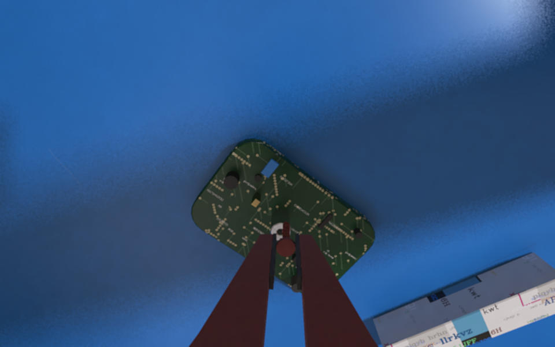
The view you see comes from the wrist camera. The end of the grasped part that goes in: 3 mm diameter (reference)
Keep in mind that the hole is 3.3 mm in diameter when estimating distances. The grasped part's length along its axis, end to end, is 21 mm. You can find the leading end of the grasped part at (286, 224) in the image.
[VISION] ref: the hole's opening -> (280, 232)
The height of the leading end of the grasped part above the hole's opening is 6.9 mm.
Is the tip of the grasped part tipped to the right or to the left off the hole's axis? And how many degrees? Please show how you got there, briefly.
Tip at (286, 224)
20 mm back along its center line: (285, 246)
If it were straight, that would be at (287, 250)
The difference has a component of 1.3 px to the left
At about 2.7 px/mm, that's 1.3 / 2.7 = 0.5 mm
Its tail end leans asin(0.5 / 20) = 1° that way, so its tip points to the right
Answer: right, 1°

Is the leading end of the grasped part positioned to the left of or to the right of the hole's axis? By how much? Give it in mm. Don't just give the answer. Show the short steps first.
Tip at (286, 224), hole at (280, 232)
Gap along the axis ≈ 6.9 mm
Pushed straight in, it lands at (285, 217)
Its miss has a component of 5.7 px to the right
Scale that way ≈ 2.21 px/mm
Offset = 5.7 / 2.21 = 2.6 mm
Answer: right, 2.6 mm

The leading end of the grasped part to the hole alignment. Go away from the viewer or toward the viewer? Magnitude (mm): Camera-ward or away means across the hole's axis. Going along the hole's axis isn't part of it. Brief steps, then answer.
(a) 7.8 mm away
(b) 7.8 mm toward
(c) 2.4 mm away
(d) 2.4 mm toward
Tip at (286, 224), hole at (280, 232)
Gap along the axis ≈ 6.9 mm
Pushed straight in, it lands at (285, 217)
Its miss has a component of 15.2 px toward the viewer
Scale that way ≈ 1.96 px/mm
Offset = 15.2 / 1.96 = 7.8 mm
Answer: a
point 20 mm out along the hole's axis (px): (280, 258)
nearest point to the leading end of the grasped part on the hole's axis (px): (280, 240)
